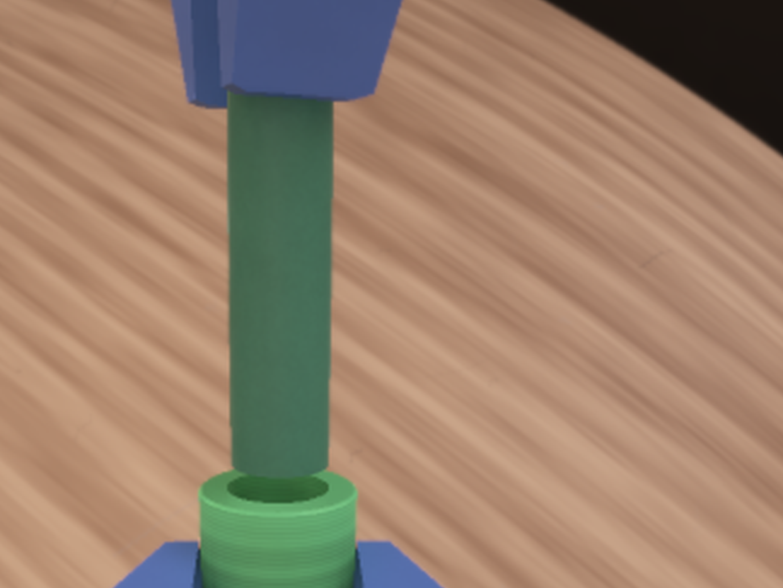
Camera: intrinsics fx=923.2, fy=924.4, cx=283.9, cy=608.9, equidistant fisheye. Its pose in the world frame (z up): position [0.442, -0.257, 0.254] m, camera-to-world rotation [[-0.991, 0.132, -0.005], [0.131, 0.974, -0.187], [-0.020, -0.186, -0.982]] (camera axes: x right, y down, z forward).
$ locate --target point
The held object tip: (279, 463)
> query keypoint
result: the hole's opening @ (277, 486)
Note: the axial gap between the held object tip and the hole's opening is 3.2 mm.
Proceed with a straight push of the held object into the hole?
Yes. It's lined up and straight, so slide it straight in.
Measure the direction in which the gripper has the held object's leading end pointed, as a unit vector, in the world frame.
[0.12, 0.80, -0.59]
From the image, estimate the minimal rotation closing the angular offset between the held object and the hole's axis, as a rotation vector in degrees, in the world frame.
[0, 0, 0]
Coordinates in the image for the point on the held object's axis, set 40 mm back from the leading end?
(280, 148)
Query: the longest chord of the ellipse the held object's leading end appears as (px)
98 px
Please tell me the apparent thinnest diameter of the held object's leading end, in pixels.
28 px
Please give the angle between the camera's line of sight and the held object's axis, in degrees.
73°
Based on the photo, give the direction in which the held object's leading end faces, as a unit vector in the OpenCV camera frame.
[0.00, 0.90, 0.43]
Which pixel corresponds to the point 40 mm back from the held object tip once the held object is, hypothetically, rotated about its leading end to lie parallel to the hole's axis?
(280, 148)
